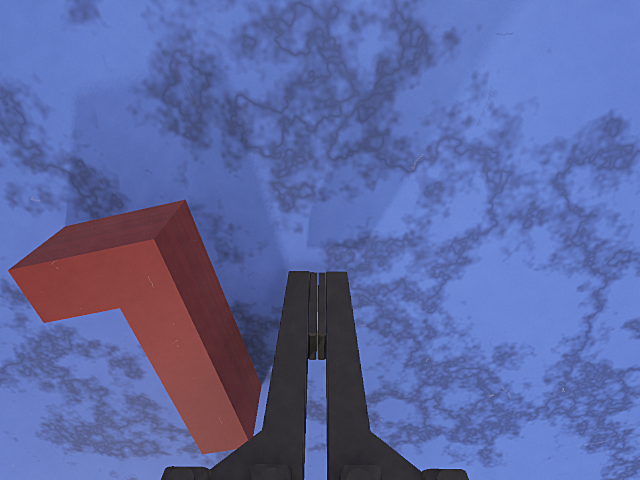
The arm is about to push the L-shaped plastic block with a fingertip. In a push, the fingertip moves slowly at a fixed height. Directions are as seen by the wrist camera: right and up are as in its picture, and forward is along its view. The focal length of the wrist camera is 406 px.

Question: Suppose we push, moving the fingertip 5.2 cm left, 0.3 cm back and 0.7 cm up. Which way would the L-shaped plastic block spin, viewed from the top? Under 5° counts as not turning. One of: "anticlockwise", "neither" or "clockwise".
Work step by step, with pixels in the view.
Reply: The push goes from (317, 284) to (134, 261).
In the view, it goes mostly left.
The center of mass is at (172, 319). Projected to the push's height, it's at (176, 312).
The push's line passes above the center of mass.
Pushing left, above the center of mass, turns it counterclockwise.
Answer: anticlockwise

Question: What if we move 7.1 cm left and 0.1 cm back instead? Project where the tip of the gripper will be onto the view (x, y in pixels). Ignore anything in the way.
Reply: (74, 284)
